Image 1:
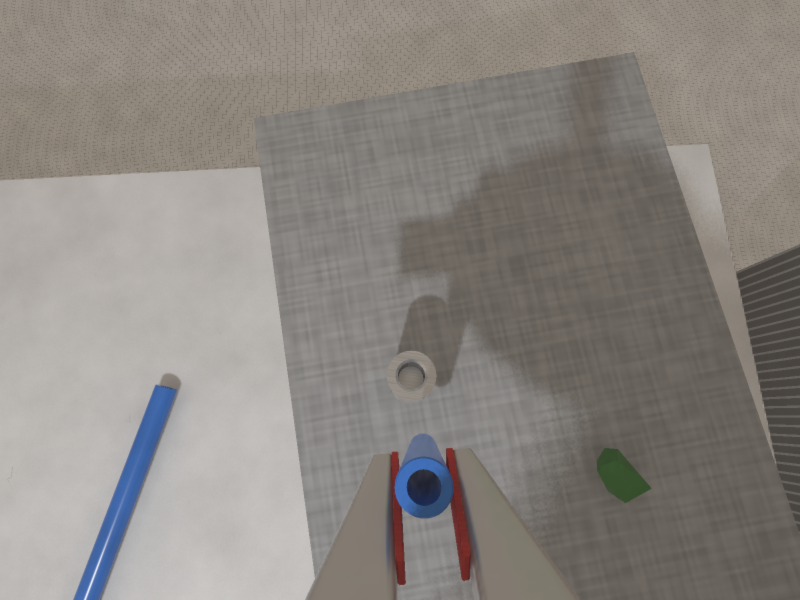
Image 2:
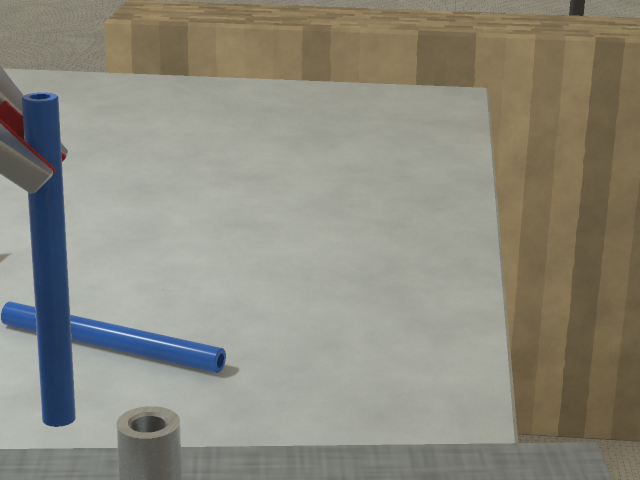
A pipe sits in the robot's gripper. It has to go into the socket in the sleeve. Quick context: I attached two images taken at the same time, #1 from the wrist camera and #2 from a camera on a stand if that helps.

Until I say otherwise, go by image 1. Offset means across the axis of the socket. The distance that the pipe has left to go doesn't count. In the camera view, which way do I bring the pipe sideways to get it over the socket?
To the left
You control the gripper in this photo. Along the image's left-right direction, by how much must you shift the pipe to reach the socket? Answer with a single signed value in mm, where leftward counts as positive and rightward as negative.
+5.5 mm
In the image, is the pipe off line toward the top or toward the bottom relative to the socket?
Toward the bottom
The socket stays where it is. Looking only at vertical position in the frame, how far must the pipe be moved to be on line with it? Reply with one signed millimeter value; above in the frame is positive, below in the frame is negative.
+35.9 mm
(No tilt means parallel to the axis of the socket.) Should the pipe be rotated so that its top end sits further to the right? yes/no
yes
